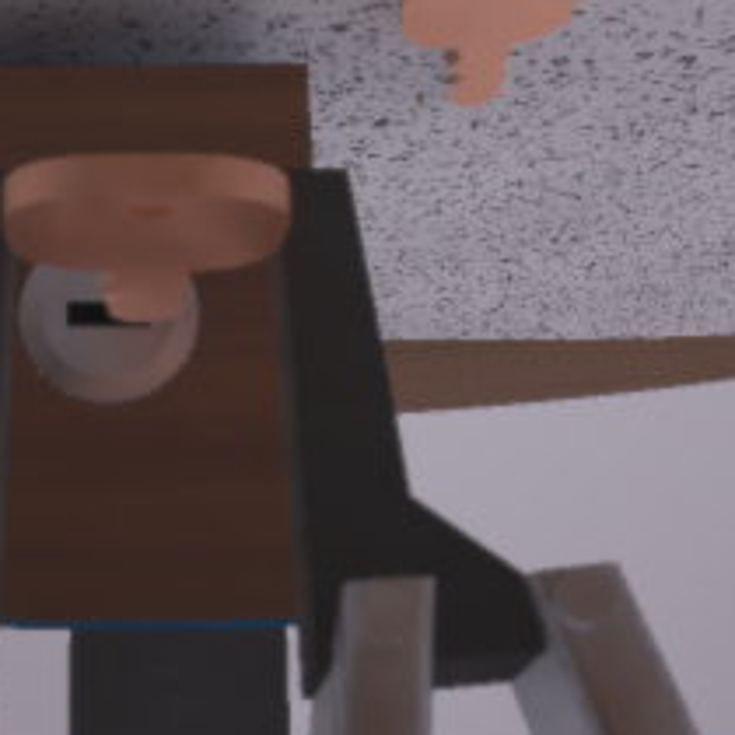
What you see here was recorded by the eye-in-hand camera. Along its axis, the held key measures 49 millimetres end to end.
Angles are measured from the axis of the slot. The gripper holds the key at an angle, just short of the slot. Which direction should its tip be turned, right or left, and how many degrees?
Right, 1.7 degrees
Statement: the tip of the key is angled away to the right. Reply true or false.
false
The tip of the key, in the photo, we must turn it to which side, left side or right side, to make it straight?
right
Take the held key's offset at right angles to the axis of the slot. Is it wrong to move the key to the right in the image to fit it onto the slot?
Yes
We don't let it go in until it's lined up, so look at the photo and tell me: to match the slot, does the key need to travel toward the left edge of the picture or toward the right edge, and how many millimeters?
Toward the left edge, 3.6 mm
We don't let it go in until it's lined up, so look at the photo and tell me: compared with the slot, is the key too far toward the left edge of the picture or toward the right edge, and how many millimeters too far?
Toward the right edge, 3.6 mm
